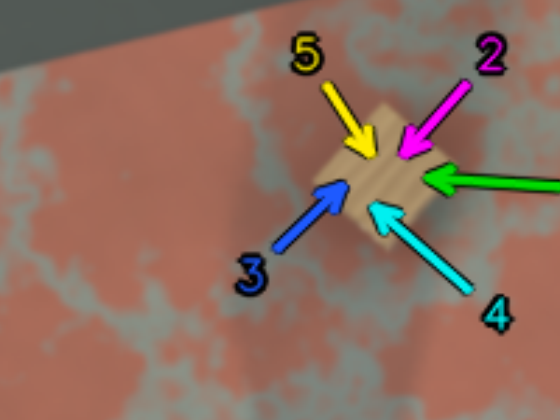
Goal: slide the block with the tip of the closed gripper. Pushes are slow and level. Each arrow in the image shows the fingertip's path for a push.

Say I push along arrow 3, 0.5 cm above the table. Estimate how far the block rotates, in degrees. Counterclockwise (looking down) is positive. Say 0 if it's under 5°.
-27
